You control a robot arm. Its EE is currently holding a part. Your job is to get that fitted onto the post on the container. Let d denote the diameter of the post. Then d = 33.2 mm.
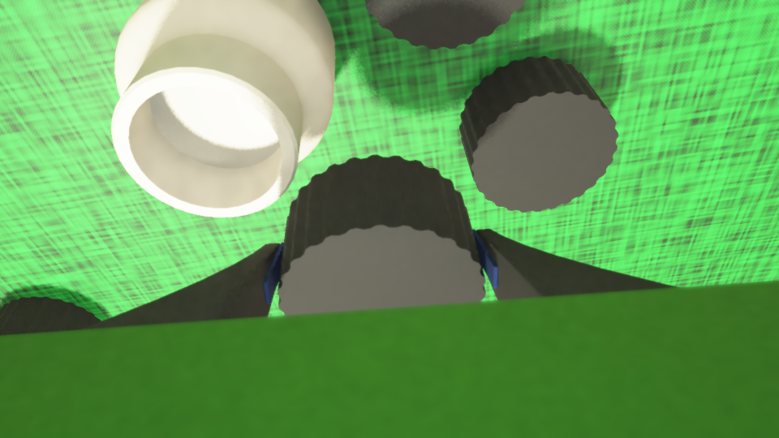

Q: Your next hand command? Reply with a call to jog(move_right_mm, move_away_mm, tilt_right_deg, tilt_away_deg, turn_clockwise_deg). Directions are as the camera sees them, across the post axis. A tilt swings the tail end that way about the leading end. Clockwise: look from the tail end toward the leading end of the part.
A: jog(-34.3, -12.0, 0, 0, 0)
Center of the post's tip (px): [207, 153]
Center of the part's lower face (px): [378, 228]
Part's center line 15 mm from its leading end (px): [381, 283]
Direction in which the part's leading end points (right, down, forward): [-0.06, -0.67, 0.74]
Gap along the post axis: 3 mm
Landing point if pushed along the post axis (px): [377, 220]
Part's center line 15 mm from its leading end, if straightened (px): [381, 283]
